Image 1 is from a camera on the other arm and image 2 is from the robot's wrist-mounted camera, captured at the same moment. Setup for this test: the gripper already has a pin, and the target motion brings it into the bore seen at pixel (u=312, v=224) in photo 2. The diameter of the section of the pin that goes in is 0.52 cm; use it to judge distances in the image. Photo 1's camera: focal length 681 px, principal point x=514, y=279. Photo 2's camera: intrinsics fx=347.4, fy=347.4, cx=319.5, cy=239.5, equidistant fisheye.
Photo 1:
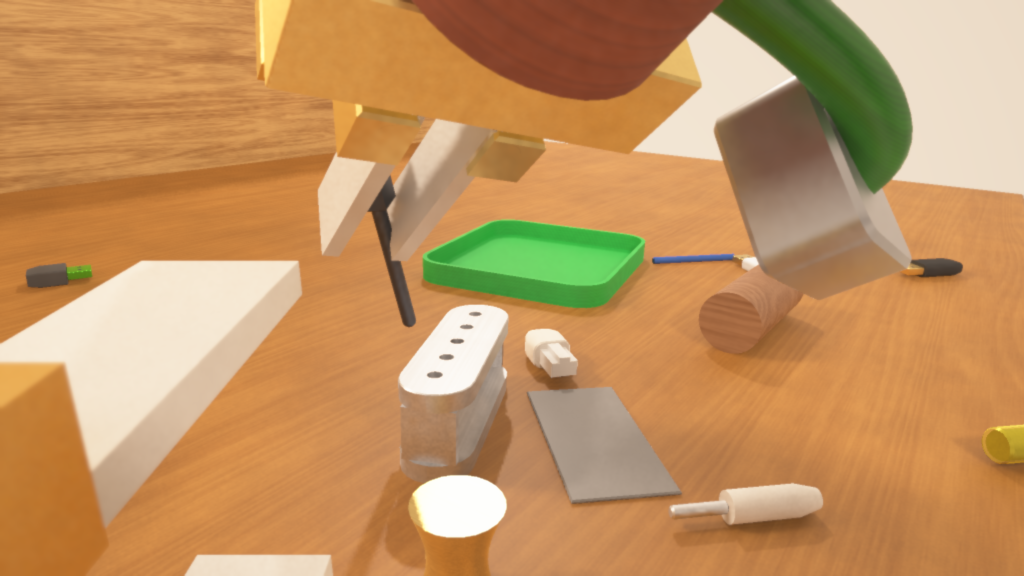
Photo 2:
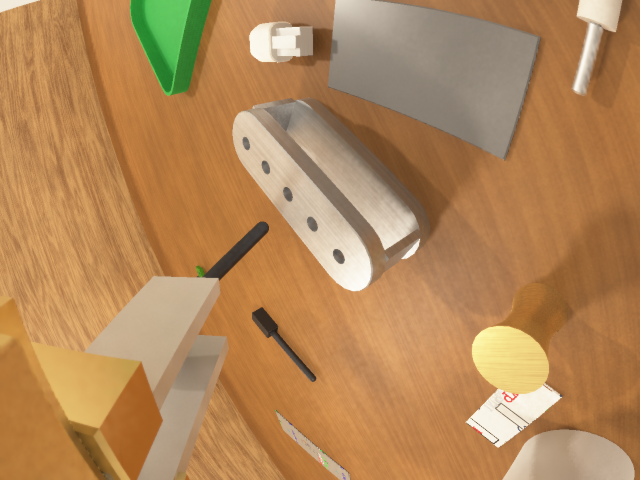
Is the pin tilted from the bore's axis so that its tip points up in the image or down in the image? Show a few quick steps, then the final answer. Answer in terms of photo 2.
Tip at x=266, y=224
30 mm back along its center line: x=212, y=277
If it were straight, that would be at x=197, y=255
The difference has a component of 26.2 px down in the image
At about 2.88 px/mm, that's 26.2 / 2.88 = 9.1 mm
Its tail end leans asin(9.1 / 30) = 18° that way, so its tip points up in the image
=> up
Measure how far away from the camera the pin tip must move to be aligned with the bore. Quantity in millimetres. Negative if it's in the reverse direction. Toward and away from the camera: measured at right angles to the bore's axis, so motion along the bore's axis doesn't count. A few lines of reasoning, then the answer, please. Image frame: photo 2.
Photo 2: tip at x=266, y=224, bore at x=312, y=224
Photo 1: tip at x=410, y=325, bore at x=446, y=357
Let g be the gap along the axis, d the offset away from photo 2's camera, and s the offset downward in photo 2
s ≈ -6.8 mm
In photo 2 it looks 15.7 mm out along the axis: 0.83 g + 0.56 d + 0.02 s = 15.7
In photo 1 it looks -13.3 mm across the axis (right is positive): -0.75 d - 0.66 s = -13.3
Solving: g = 3.1 mm, d = 23.7 mm
=> -23.7
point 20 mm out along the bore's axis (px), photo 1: x=446, y=302
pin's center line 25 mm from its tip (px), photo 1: x=395, y=269
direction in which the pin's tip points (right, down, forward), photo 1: [0.13, 0.83, 0.54]
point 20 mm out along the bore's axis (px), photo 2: x=262, y=248
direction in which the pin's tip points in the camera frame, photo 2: [0.57, -0.64, 0.52]
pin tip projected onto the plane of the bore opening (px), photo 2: x=273, y=221
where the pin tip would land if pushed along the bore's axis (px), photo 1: x=410, y=333
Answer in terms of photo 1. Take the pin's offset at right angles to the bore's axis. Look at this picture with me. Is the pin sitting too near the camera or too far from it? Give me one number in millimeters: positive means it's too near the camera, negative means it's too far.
-21.2 mm
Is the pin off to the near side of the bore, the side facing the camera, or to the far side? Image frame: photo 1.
far
